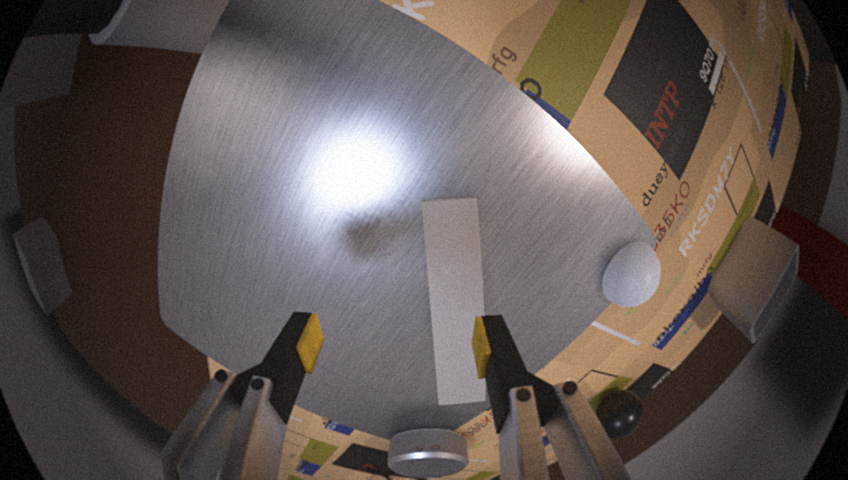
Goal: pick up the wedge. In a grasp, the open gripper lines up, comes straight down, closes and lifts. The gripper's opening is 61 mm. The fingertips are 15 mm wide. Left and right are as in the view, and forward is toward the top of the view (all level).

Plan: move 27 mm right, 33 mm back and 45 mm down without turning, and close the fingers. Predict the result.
It's held firmly, and lifts cleanly.

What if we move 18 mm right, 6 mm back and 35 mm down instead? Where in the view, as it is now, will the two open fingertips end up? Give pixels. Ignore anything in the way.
[375, 290] and [494, 289]
